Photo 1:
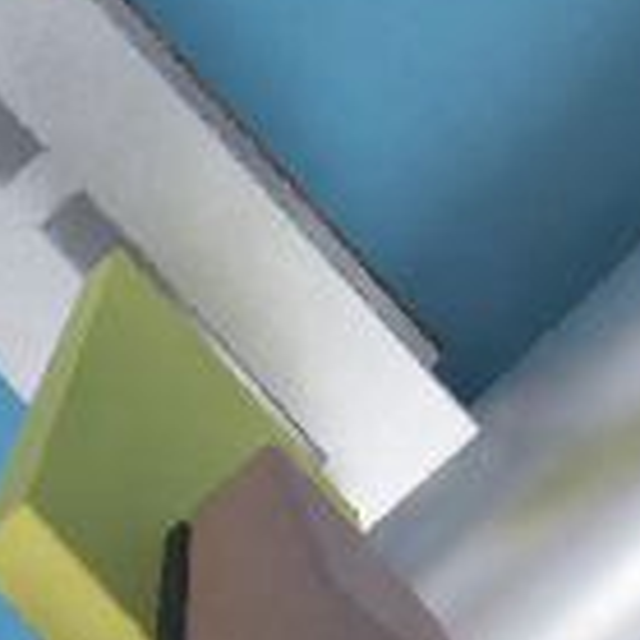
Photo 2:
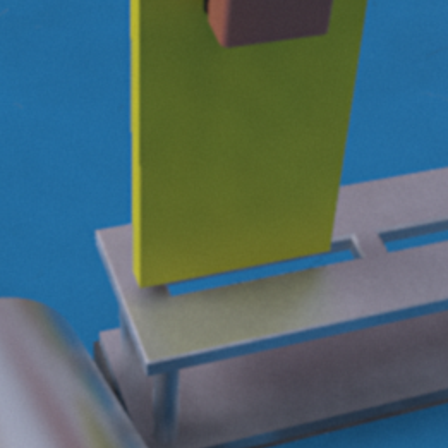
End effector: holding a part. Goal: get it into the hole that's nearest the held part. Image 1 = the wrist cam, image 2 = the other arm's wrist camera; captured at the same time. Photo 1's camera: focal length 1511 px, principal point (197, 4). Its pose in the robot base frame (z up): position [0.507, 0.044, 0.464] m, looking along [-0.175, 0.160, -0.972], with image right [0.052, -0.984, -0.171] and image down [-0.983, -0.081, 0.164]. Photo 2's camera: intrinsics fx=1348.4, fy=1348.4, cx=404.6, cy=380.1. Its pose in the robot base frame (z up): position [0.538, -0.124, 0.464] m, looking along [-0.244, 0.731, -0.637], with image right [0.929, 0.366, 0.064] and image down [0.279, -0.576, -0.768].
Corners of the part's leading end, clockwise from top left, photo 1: (86, 274), (118, 245), (357, 511), (325, 539)
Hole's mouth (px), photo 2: (264, 264)
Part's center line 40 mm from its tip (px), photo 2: (245, 95)
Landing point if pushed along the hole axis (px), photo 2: (232, 270)
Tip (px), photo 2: (233, 261)
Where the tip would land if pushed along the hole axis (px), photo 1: (222, 386)
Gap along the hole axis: 2.5 mm
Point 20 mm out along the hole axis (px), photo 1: (176, 394)
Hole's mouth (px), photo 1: (181, 341)

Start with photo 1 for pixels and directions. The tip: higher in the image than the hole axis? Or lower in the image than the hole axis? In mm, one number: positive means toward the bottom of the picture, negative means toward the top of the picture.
4.8

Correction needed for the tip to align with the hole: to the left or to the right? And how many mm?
Left, 4.3 mm

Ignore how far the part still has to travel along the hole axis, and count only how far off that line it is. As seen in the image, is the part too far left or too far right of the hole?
Too far right
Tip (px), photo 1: (222, 393)
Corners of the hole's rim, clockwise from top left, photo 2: (163, 272), (351, 236), (362, 255), (171, 293)
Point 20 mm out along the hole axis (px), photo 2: (272, 187)
